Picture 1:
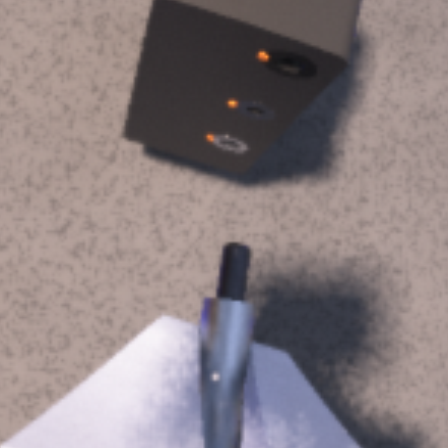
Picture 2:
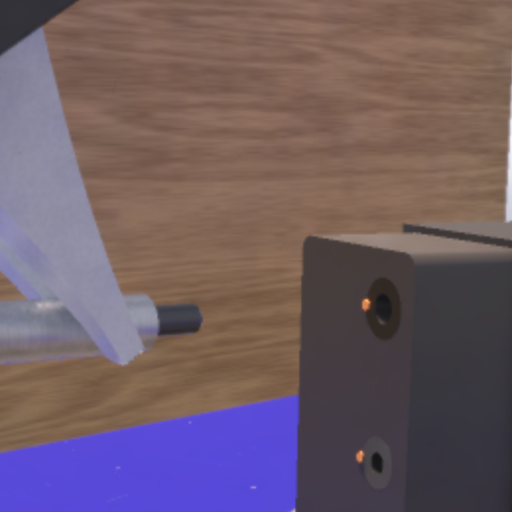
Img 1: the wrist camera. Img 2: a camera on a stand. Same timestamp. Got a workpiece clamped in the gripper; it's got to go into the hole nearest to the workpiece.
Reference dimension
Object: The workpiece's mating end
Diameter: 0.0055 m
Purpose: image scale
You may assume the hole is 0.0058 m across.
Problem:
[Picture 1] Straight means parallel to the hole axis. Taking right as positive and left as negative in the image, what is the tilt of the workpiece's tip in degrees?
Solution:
-7°
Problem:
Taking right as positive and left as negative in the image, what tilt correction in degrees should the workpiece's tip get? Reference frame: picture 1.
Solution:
7°
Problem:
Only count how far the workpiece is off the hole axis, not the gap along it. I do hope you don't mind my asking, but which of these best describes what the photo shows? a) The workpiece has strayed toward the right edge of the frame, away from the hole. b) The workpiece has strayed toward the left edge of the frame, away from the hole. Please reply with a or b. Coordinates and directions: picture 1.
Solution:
b
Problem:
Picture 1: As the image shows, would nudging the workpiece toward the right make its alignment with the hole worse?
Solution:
No
